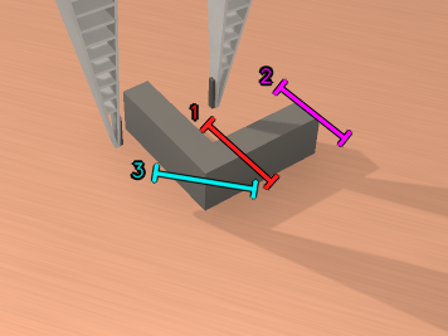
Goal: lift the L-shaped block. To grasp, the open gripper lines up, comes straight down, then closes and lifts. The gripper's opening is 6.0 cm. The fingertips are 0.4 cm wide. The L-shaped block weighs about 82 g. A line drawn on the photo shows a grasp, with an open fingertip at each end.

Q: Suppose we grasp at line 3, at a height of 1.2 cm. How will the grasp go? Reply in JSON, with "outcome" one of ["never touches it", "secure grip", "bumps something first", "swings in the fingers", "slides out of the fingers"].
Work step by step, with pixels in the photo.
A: Open fingertips: (155, 173) and (254, 189)
Way in: clear.
The fingers overlap it by 1.9 cm from their tips.
They meet a corner or a slope.
That's too steep for friction to hold.
Answer: {"outcome": "slides out of the fingers"}
